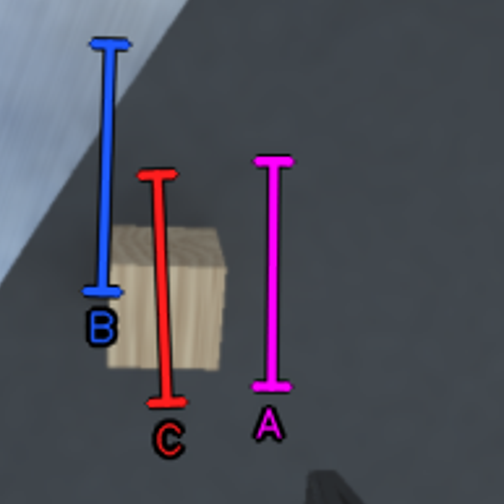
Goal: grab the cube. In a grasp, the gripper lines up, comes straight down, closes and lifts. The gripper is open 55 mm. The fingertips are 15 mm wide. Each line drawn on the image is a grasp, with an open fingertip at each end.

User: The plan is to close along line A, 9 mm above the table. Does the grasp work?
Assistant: No.
